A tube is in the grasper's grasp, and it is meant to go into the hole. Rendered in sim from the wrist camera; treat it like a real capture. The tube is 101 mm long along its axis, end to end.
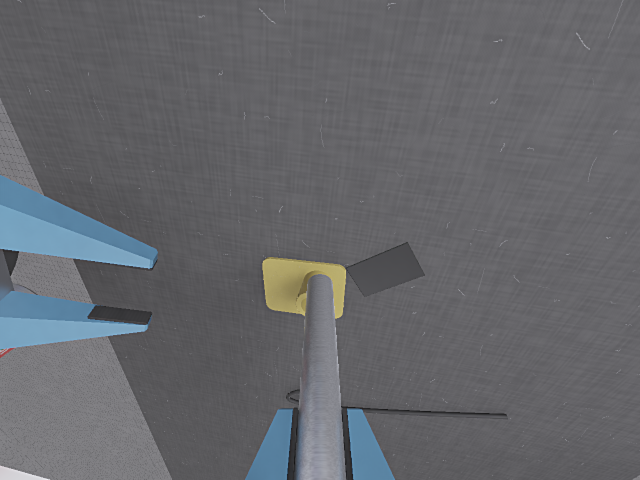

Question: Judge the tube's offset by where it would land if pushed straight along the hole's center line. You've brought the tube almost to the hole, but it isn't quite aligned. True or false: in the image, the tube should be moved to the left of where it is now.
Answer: True
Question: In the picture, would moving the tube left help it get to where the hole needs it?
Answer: Yes
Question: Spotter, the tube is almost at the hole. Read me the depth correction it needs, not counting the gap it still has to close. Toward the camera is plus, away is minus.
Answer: -29.1 mm
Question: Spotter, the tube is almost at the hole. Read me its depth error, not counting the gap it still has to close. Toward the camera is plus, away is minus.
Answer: +29.1 mm
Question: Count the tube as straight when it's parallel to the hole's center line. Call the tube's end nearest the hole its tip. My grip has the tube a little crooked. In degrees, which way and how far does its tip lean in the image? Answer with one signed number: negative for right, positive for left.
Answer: 9°
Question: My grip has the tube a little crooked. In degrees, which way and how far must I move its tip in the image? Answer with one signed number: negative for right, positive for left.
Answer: -9°
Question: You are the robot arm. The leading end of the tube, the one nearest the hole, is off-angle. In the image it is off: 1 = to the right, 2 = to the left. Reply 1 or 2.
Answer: 2
